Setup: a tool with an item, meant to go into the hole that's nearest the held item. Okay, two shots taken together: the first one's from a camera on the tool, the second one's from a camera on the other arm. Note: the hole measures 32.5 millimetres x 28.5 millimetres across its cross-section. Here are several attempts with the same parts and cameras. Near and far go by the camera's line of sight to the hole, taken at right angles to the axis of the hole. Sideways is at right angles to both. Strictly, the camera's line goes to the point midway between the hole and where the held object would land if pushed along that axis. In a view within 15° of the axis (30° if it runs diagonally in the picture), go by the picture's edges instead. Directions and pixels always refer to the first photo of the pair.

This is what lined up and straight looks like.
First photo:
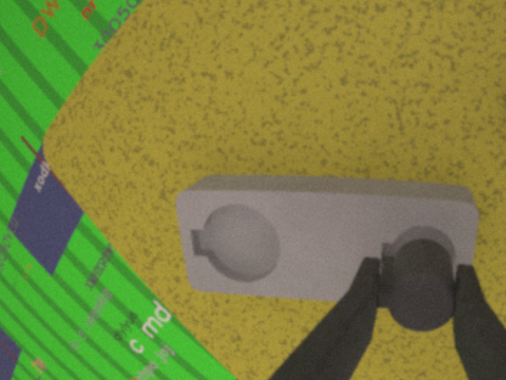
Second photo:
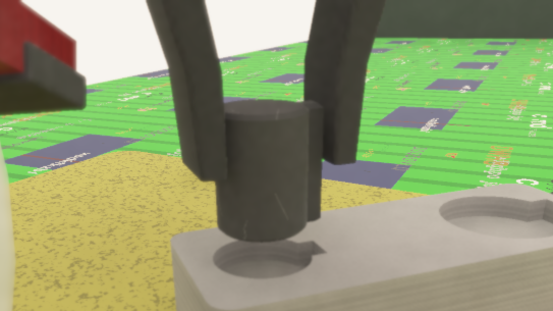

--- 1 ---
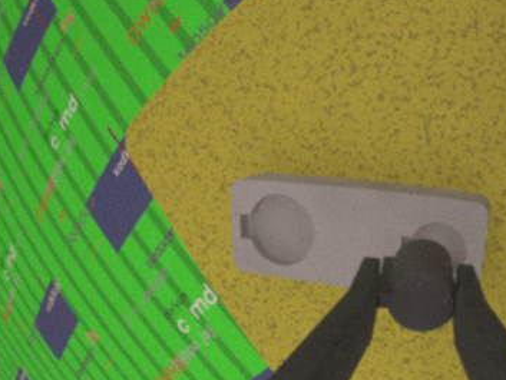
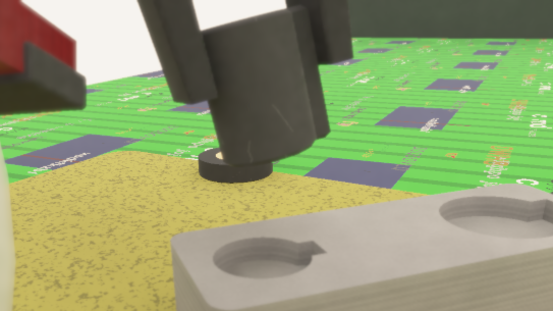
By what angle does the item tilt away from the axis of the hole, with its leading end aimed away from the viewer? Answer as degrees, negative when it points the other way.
-2

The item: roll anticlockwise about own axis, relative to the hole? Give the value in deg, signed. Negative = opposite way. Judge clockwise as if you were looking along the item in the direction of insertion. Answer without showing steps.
0

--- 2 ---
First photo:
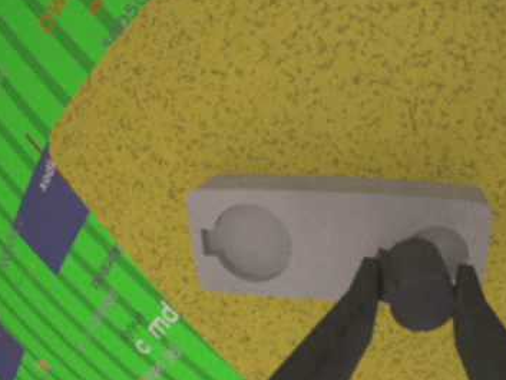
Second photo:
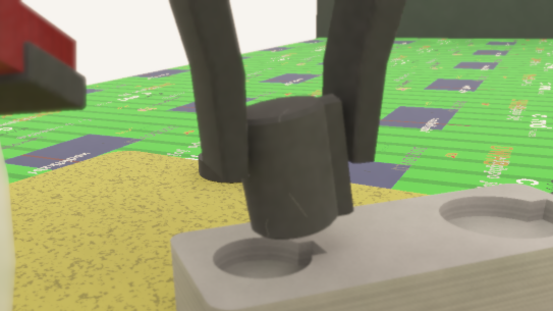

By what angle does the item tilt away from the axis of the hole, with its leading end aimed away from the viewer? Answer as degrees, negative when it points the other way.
-2

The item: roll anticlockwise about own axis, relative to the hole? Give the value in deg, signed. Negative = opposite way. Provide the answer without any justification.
-17
